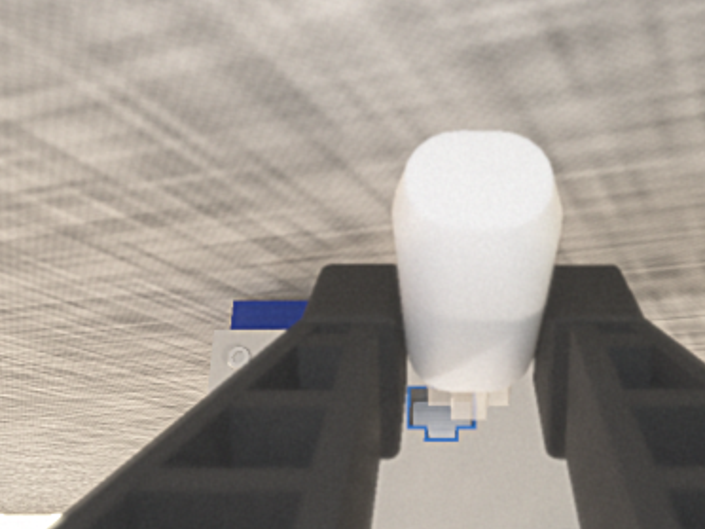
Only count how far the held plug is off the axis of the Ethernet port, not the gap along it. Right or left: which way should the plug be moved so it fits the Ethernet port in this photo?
left
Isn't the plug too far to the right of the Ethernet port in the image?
Yes
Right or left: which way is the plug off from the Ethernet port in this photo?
It's off to the right.
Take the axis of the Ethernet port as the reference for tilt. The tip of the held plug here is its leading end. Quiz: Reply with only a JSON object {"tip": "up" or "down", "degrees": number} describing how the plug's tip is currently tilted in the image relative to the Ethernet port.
{"tip": "down", "degrees": 9}
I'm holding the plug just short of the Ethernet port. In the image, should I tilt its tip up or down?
Up
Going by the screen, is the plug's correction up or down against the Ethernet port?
The correction is up on the screen.
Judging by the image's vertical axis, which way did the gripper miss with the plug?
Down
